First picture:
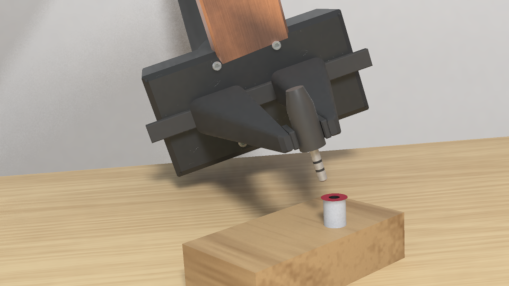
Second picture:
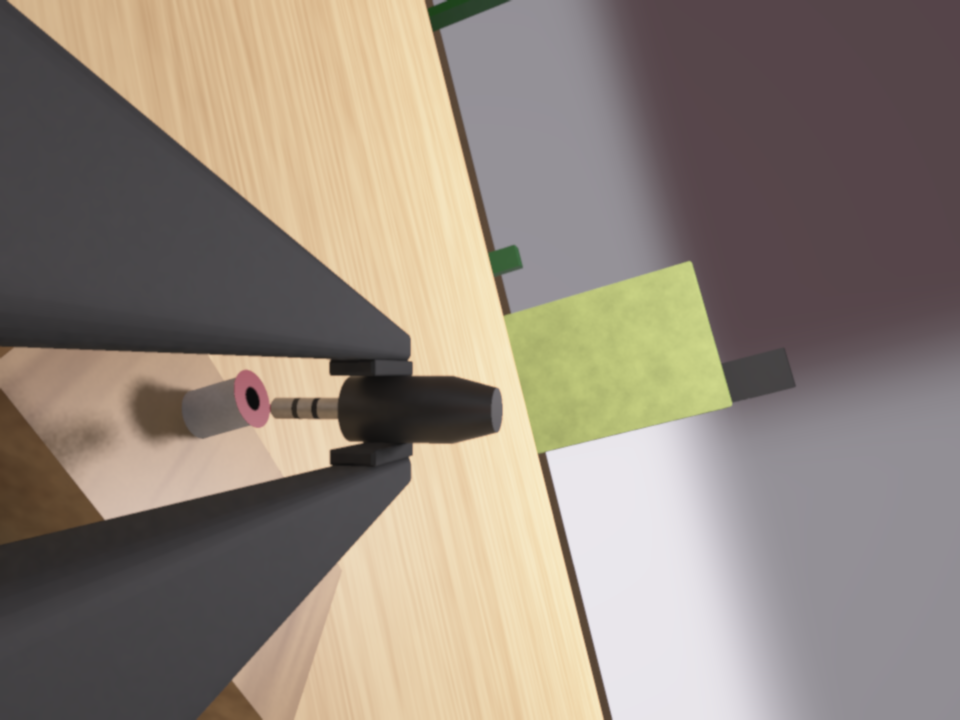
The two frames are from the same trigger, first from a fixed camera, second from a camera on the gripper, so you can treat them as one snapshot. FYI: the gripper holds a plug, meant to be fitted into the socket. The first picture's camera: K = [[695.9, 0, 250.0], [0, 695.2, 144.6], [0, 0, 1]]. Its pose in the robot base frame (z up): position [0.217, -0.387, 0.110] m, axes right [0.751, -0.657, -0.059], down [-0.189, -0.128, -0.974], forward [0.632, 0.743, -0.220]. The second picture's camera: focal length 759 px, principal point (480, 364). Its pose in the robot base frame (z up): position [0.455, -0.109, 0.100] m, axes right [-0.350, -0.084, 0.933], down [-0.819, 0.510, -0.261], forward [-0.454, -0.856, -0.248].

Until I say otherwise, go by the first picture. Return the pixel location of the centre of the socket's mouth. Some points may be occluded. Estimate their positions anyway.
(334, 197)
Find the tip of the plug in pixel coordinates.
(323, 180)
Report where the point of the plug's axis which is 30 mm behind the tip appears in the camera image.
(300, 107)
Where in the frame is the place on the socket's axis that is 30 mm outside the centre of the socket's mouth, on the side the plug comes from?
(331, 120)
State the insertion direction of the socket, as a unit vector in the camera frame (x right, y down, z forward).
[0.06, 0.97, 0.22]
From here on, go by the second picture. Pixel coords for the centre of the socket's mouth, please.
(252, 398)
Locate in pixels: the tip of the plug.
(273, 408)
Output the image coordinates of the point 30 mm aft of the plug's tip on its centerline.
(448, 409)
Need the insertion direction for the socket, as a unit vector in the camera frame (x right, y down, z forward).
[-0.93, 0.26, 0.25]
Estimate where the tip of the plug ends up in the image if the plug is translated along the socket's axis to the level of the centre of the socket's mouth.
(243, 416)
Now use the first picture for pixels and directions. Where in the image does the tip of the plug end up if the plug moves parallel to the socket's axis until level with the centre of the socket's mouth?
(323, 195)
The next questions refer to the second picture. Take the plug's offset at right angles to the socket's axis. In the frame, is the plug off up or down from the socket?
down
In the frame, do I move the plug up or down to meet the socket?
up
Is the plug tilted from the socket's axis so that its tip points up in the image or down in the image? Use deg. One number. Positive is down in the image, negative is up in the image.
-15
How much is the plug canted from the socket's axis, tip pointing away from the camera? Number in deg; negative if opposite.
3
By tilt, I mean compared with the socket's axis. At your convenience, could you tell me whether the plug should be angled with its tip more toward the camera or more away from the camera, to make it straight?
Toward
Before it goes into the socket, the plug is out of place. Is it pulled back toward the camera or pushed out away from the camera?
Pulled back
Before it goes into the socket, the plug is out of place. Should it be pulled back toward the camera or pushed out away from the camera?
Pushed out
